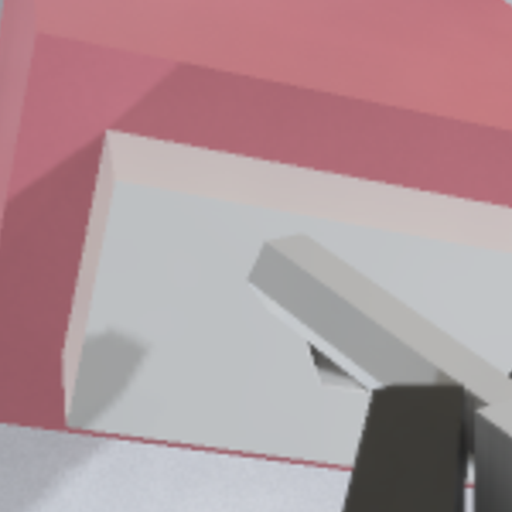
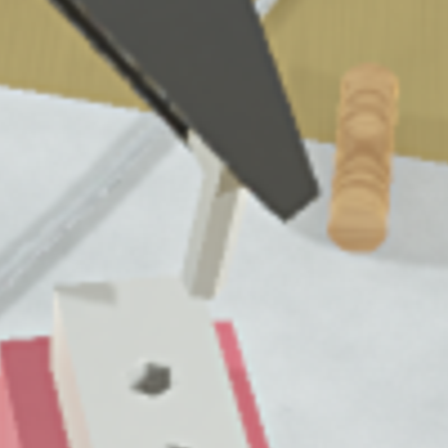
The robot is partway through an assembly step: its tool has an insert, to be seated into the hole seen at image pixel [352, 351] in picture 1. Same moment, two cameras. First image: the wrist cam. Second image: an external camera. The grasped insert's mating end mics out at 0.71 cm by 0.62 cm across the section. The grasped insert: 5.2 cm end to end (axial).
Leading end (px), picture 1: (283, 269)
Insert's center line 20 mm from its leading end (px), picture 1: (408, 362)
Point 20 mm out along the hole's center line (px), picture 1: (391, 439)
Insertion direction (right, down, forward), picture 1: [-0.27, -0.36, 0.89]
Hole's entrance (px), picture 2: (150, 377)
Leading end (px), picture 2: (203, 282)
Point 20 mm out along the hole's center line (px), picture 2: (154, 277)
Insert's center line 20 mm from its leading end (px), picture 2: (218, 216)
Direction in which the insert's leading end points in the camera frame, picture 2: [-0.11, 0.51, 0.85]
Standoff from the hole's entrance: 10 mm
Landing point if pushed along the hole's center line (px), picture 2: (200, 331)
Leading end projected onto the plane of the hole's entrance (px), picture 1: (269, 234)
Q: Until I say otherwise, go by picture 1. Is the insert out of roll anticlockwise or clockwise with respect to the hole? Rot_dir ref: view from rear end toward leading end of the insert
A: Anticlockwise
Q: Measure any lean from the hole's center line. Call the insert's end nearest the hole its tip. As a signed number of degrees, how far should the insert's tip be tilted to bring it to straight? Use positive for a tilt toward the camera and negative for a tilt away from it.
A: -12°
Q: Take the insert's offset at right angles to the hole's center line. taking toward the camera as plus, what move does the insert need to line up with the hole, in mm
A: -13 mm
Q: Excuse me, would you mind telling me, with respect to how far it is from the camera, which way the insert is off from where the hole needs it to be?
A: Too near the camera
